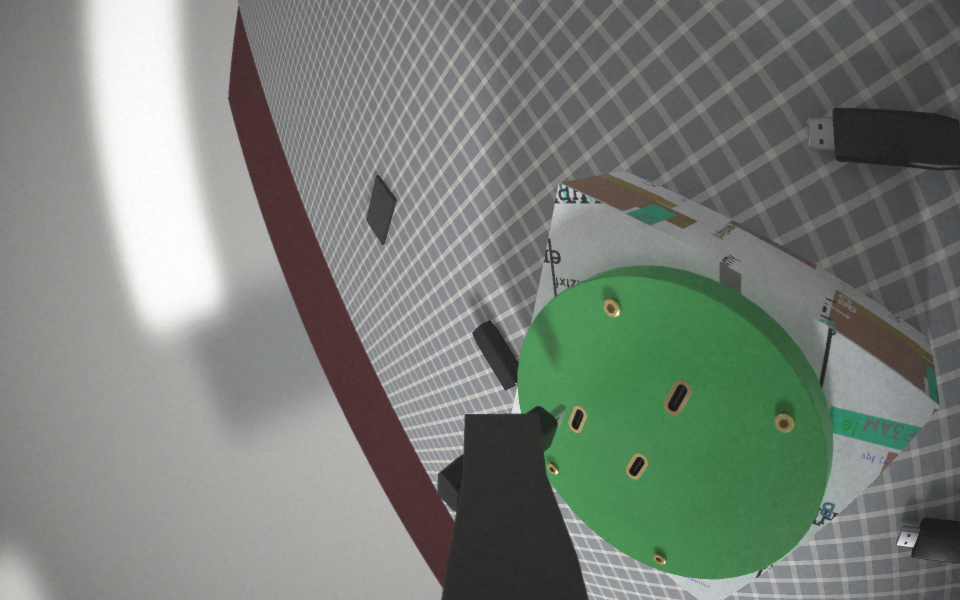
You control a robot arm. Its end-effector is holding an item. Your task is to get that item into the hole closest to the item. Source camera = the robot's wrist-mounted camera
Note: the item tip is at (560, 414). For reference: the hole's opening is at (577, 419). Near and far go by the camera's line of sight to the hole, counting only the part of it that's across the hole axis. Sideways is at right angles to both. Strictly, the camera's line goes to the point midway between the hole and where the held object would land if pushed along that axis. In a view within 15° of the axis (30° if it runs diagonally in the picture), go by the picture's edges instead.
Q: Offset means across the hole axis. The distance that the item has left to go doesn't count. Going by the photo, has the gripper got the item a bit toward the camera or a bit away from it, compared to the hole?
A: A bit toward the camera, 3.8 mm.

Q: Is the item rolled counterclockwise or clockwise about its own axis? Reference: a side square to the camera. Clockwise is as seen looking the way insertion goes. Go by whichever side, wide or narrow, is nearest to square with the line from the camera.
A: Counterclockwise

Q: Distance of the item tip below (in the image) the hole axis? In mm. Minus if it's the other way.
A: -4.2

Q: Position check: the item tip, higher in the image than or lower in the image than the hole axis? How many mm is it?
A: 4.2 mm higher

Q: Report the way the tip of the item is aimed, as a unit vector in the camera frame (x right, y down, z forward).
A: [0.75, -0.32, 0.58]

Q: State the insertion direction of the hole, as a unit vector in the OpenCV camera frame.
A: [0.75, -0.32, 0.58]

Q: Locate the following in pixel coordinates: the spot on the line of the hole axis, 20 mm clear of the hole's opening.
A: (530, 455)

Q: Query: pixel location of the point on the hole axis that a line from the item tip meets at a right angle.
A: (563, 430)

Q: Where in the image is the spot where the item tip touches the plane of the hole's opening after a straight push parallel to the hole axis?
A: (575, 403)
